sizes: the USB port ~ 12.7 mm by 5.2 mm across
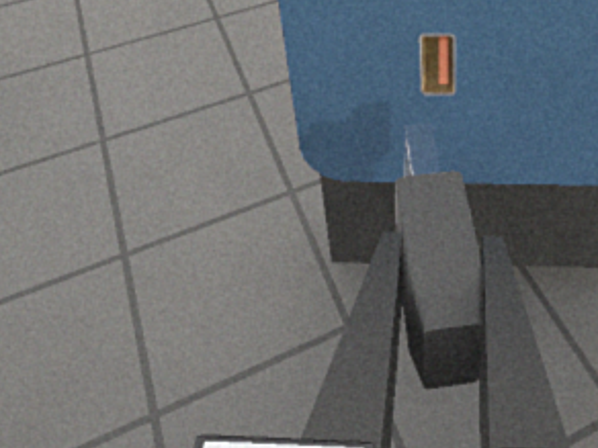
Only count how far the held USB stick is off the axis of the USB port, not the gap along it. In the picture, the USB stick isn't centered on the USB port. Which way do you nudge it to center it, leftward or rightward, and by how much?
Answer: Rightward, 3 mm
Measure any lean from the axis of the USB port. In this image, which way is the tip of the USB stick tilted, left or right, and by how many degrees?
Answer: Left, 10.2 degrees
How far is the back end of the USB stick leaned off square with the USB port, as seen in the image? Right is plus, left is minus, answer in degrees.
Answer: 10.2°
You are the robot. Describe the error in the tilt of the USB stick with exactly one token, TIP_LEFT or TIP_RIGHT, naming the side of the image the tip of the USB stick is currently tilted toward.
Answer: TIP_LEFT
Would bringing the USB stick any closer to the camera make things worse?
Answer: No
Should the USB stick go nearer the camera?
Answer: Yes
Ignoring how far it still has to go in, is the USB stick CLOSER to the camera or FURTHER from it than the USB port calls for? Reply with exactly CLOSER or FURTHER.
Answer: FURTHER
